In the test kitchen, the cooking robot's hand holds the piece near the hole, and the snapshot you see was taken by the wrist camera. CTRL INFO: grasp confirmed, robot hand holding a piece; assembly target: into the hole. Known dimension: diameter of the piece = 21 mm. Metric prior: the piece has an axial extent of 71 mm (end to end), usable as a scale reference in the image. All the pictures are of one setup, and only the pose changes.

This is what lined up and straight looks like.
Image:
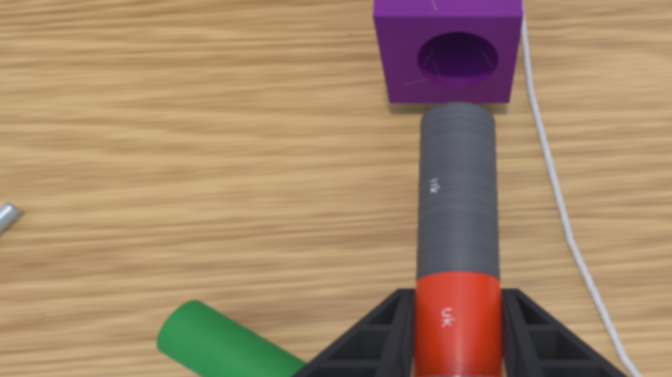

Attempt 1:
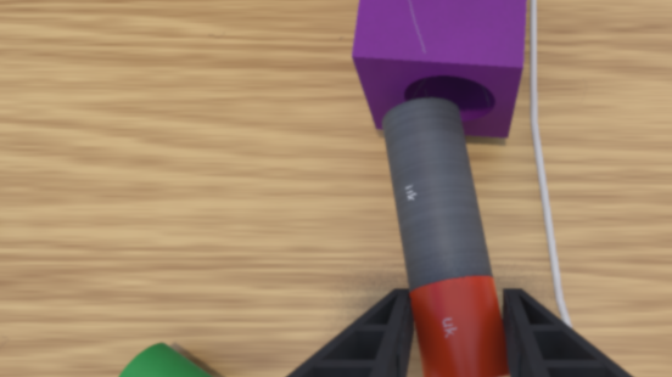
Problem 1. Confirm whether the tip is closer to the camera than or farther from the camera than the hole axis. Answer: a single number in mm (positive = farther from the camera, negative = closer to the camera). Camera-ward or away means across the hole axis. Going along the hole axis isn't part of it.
+5.0
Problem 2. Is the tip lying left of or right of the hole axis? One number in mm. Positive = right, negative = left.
-7.1
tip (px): (420,117)
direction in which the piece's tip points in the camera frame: [-0.18, -0.95, 0.24]

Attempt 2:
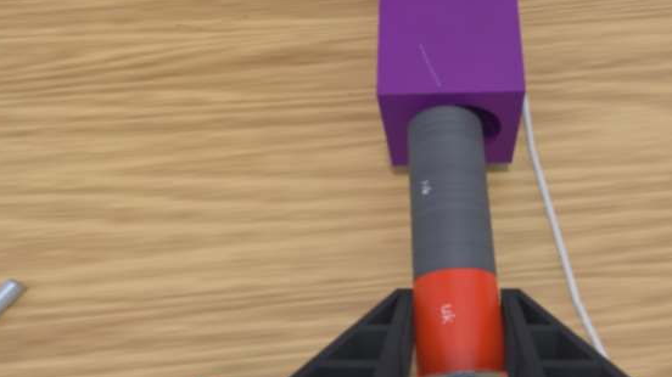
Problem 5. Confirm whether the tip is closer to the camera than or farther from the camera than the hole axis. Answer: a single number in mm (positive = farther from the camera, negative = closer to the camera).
-5.0
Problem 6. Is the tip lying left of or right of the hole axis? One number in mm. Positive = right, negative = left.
-4.6
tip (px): (444,128)
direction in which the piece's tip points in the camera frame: [-0.07, -0.91, 0.40]

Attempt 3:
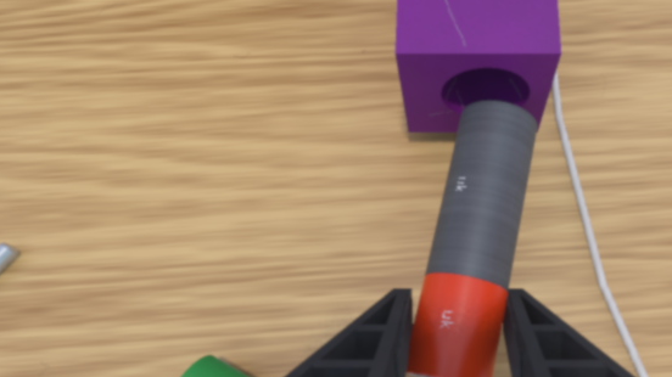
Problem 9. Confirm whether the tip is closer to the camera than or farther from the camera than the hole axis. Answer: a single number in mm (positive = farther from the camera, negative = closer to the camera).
+3.9
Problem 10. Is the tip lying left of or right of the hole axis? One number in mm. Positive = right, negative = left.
+3.6
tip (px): (499,121)
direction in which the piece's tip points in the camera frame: [0.20, -0.94, 0.28]

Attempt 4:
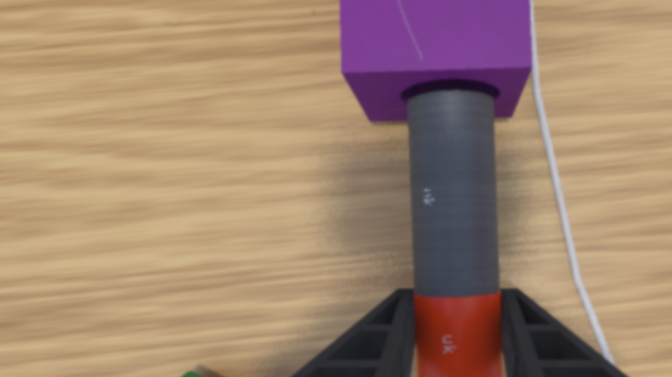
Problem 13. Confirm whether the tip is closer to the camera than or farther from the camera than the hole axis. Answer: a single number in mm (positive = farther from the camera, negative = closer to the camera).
+2.1
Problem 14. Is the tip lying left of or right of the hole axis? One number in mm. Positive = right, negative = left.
0.0
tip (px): (450,101)
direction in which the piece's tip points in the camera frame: [-0.03, -1.00, -0.01]

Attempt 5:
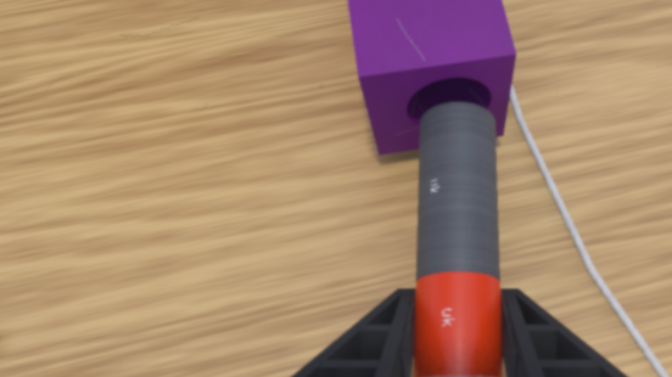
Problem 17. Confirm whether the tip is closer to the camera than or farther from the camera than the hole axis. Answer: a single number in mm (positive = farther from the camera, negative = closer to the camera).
+2.6
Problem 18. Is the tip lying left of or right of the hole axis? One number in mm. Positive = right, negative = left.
+1.3
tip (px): (457,123)
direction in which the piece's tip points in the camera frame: [0.00, -0.94, 0.35]

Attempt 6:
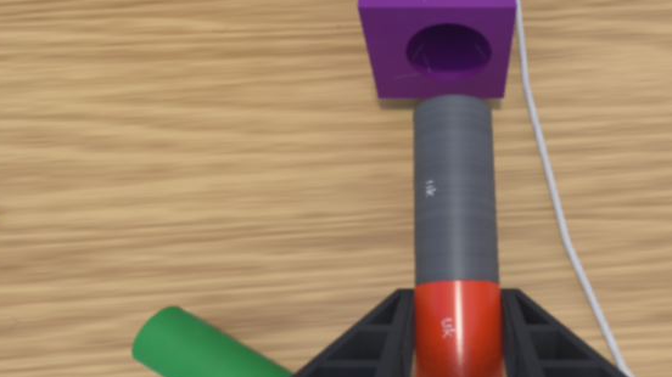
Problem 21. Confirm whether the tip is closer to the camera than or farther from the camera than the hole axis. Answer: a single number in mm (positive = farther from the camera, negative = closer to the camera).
-0.2
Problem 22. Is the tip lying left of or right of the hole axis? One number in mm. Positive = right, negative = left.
+1.1
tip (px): (452,113)
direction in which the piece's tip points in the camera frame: [-0.03, -0.97, 0.22]
